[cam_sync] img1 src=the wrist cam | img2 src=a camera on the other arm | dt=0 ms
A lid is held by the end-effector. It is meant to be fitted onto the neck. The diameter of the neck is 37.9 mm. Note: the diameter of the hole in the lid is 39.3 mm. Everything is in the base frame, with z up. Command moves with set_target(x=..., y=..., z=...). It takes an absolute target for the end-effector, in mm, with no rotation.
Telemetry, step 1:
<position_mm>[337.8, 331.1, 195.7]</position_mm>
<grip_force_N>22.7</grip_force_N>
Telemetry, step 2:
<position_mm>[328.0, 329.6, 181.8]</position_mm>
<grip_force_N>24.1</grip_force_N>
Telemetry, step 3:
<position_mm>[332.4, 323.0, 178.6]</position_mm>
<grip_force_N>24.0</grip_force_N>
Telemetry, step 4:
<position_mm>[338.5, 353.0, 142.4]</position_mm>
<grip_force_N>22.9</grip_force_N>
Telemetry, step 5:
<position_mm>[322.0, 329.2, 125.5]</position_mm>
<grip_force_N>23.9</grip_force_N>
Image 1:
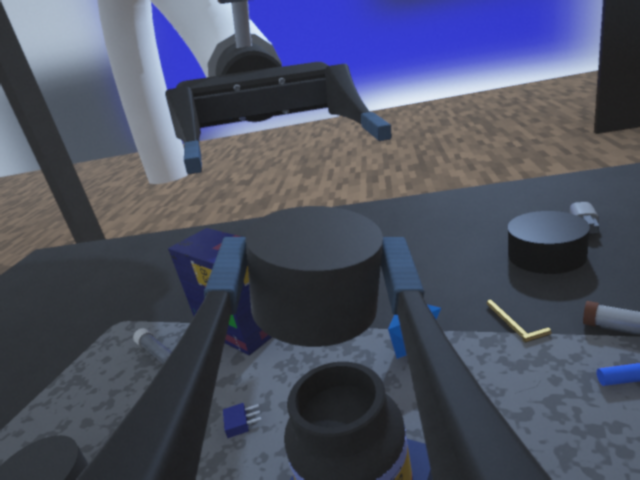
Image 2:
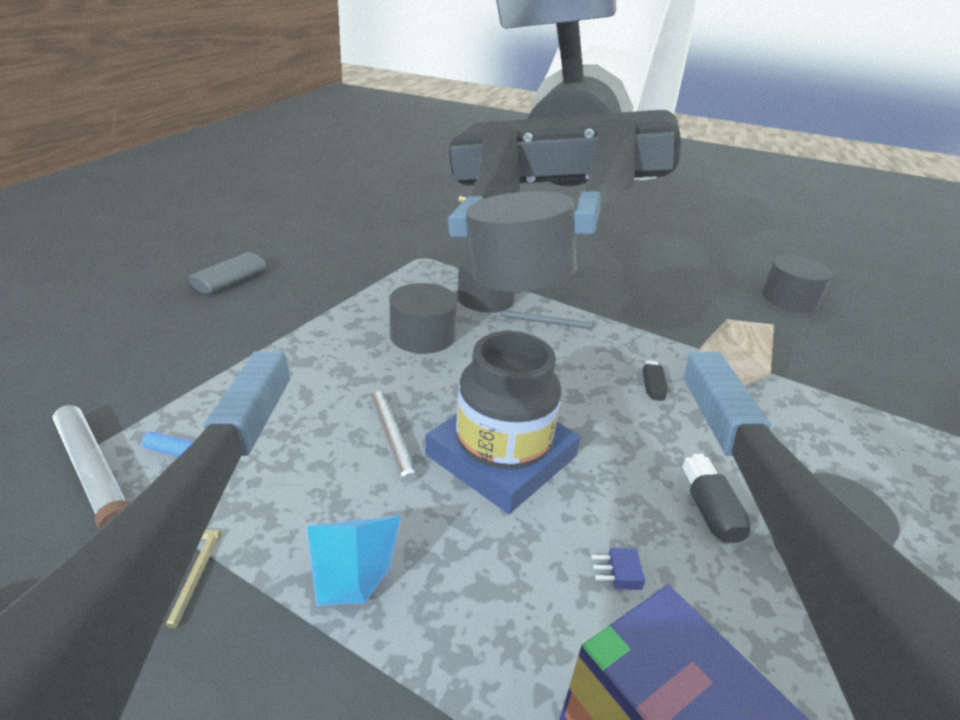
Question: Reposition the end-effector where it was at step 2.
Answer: set_target(x=328.0, y=329.6, z=181.8)
